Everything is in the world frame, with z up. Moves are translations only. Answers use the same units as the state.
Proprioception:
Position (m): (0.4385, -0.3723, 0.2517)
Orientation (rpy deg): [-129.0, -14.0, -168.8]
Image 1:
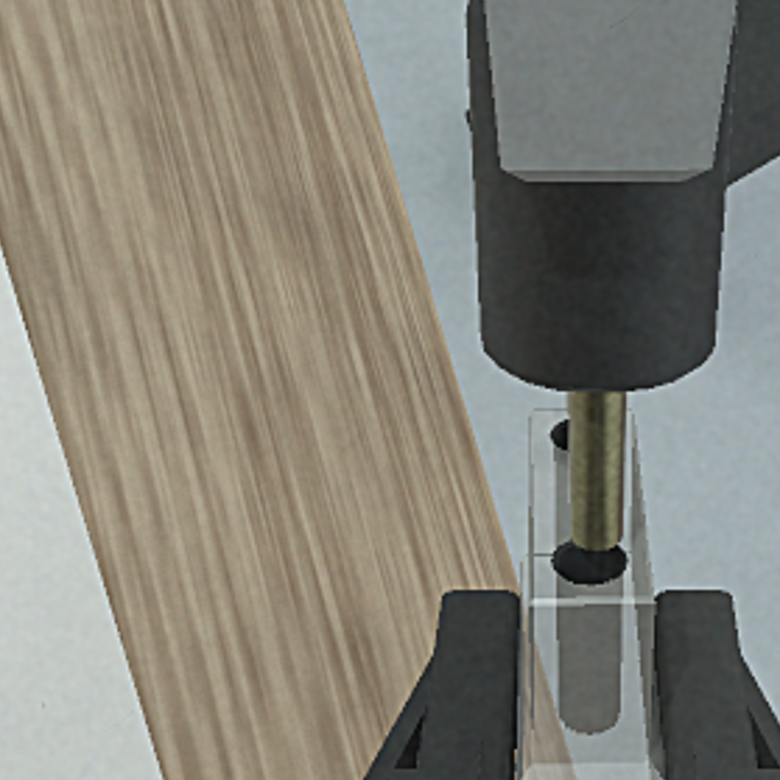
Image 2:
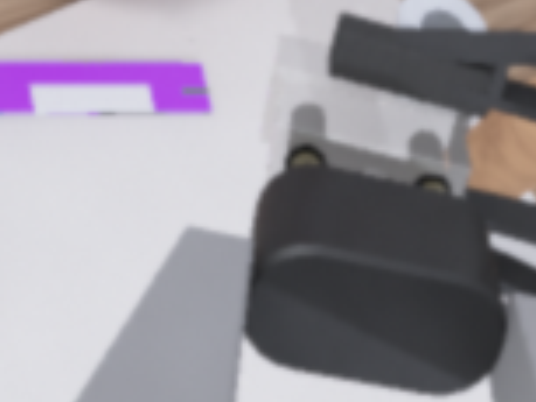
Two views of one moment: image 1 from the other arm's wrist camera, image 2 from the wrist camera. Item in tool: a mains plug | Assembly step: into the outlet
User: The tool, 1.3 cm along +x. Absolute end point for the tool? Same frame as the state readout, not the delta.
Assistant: (0.4515, -0.3723, 0.2517)
